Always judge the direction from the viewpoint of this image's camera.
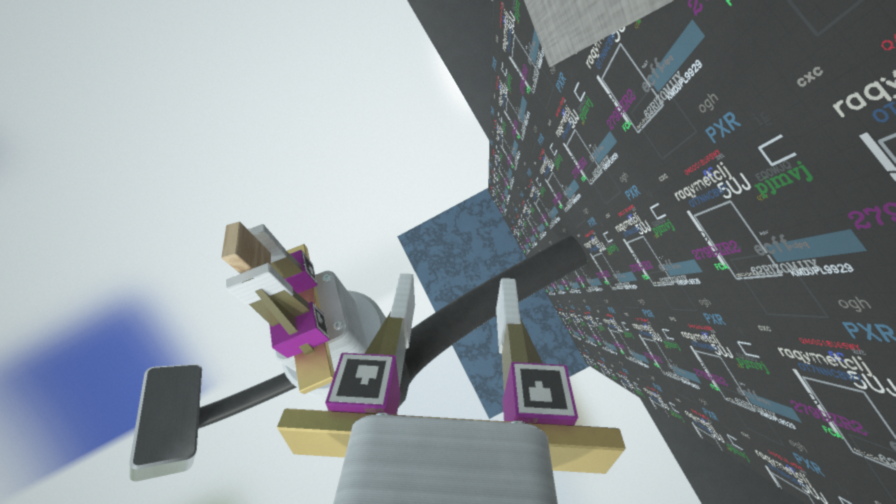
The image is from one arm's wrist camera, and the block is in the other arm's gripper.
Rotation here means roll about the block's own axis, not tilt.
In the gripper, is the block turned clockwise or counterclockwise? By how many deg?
Clockwise, 8 degrees
